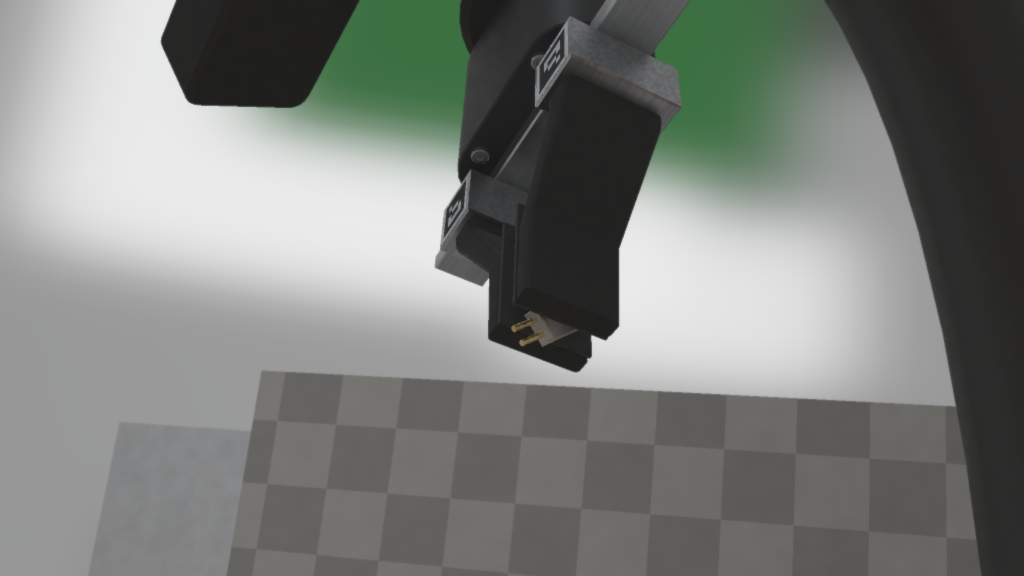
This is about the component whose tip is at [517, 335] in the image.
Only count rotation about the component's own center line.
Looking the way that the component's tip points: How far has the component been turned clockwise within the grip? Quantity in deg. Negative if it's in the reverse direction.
-12.4
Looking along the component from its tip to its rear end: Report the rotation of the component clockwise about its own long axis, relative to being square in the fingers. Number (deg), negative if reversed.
12.4
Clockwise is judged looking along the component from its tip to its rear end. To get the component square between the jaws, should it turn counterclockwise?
yes
